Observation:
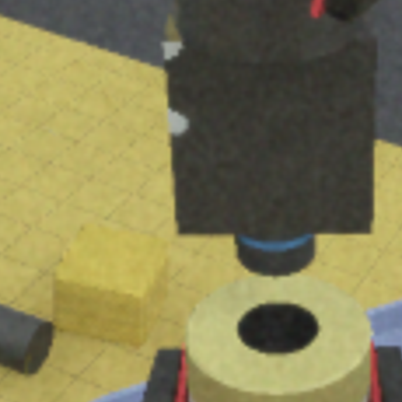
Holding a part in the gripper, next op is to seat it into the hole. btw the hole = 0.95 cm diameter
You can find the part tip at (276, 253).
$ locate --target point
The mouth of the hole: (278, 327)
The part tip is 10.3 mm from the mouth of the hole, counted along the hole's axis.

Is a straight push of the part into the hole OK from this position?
Yes. It's lined up and straight, so slide it straight in.
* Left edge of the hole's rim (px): (236, 328)
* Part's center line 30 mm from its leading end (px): (270, 7)
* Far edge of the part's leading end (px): (275, 231)
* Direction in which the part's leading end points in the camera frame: [0.01, 0.87, 0.49]
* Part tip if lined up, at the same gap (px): (276, 254)
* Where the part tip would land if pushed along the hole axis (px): (277, 327)
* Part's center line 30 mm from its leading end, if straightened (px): (271, 7)
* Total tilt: 0°
